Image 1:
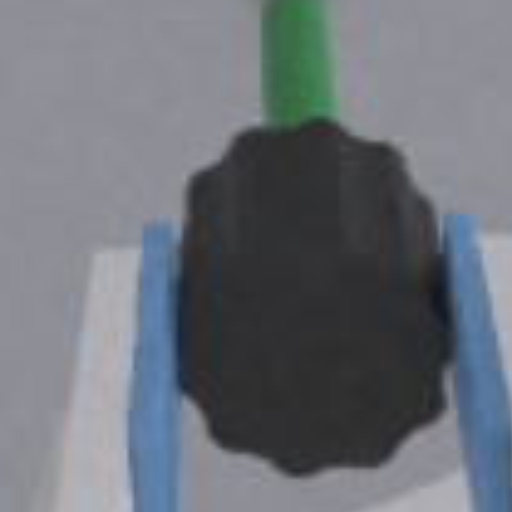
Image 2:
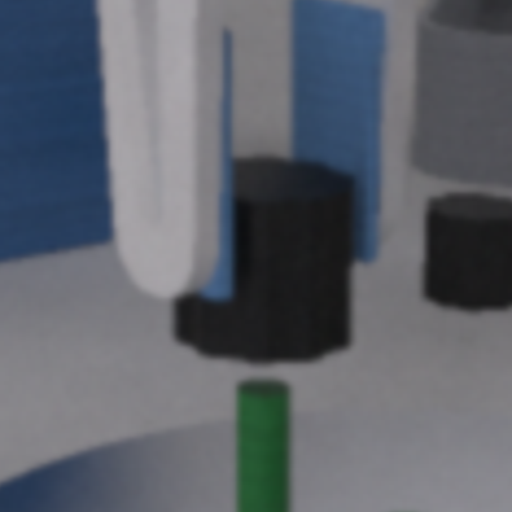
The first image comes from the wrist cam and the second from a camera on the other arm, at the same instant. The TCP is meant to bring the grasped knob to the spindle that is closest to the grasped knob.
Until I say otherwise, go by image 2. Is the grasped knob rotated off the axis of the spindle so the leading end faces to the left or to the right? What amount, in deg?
0.0 degrees
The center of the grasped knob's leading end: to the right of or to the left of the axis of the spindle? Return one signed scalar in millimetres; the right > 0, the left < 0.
0
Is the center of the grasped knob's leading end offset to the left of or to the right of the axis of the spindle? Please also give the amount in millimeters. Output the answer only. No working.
0 mm
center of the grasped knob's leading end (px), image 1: (306, 230)
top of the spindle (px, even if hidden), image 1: (304, 191)
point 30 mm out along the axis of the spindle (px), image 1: (317, 411)
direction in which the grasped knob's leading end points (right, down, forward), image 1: [0.07, -0.33, 0.94]
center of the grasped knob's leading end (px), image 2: (263, 335)
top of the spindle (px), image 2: (263, 387)
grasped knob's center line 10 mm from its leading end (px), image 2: (263, 248)
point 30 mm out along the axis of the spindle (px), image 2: (264, 120)
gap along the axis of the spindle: 6 mm
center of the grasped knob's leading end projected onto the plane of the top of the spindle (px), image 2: (263, 387)
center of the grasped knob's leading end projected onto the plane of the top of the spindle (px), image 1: (304, 191)
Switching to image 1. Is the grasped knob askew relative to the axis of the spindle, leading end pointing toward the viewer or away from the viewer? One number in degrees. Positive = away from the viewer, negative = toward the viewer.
0.0
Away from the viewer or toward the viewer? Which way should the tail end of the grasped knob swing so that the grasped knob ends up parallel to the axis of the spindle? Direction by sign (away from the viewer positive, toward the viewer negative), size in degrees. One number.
0.0
